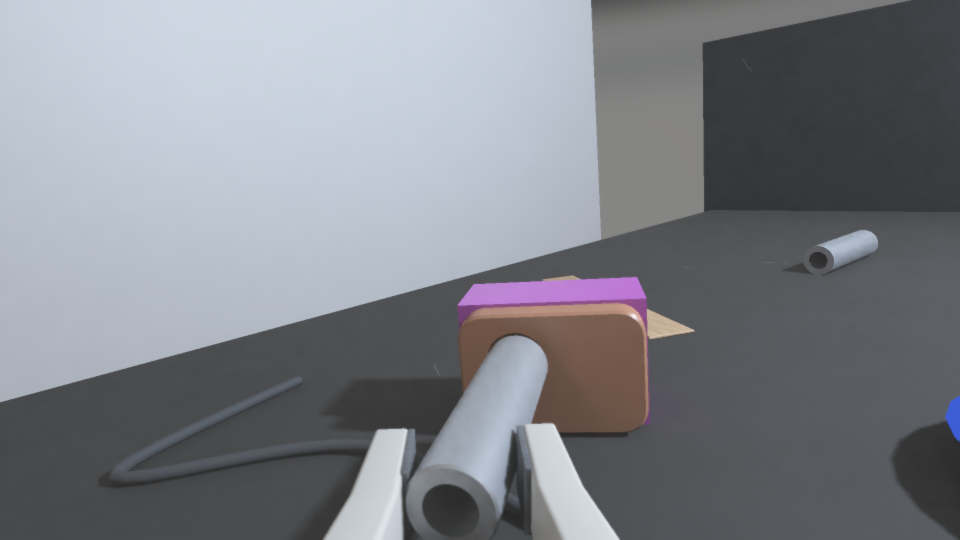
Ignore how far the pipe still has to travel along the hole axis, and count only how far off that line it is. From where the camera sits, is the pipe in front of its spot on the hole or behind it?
in front
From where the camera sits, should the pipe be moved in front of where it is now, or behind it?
behind
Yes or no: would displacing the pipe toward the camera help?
No
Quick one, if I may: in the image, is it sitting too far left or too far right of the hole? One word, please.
right
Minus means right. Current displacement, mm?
-1 mm
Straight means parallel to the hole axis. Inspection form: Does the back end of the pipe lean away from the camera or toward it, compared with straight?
The back end leans 2.0° away from the camera.
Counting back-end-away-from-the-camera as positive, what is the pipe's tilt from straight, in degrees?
2.0 degrees
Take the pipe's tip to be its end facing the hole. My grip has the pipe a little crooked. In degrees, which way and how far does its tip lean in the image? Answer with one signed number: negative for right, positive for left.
-3.5°
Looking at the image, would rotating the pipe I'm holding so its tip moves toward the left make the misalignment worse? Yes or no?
No
